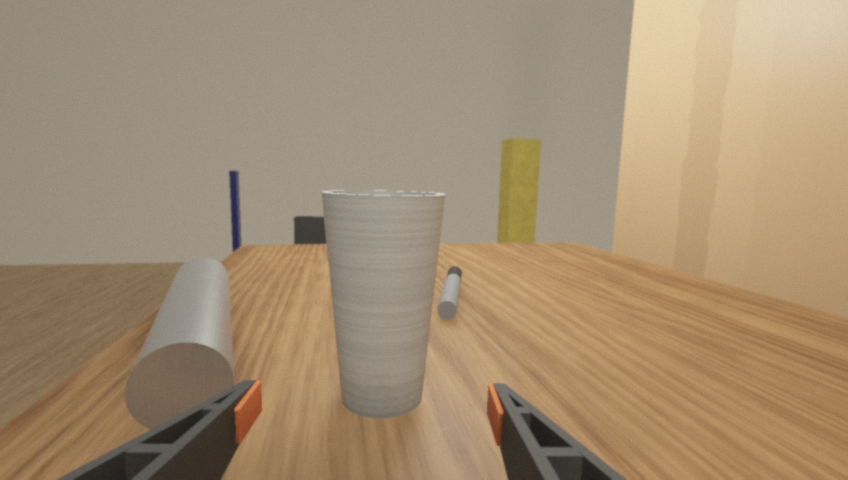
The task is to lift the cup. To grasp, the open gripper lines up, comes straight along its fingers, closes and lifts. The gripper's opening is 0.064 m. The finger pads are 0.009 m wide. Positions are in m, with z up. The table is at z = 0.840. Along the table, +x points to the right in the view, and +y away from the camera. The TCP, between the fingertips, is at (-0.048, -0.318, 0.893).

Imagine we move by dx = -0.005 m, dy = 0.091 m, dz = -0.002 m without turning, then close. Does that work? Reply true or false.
true
